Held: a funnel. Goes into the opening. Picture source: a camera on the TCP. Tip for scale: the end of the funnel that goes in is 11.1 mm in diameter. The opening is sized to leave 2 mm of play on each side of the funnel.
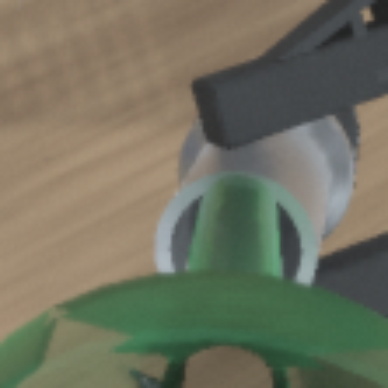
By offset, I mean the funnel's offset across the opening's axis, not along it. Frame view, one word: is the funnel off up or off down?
up
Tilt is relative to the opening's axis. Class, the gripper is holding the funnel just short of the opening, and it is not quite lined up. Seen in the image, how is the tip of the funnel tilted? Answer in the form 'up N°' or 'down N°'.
up 5°
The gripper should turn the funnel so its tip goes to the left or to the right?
So the tip goes to the right.
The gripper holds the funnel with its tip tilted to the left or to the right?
The tip is tilted to the left.
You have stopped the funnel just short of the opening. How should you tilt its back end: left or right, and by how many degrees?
Left, 4°
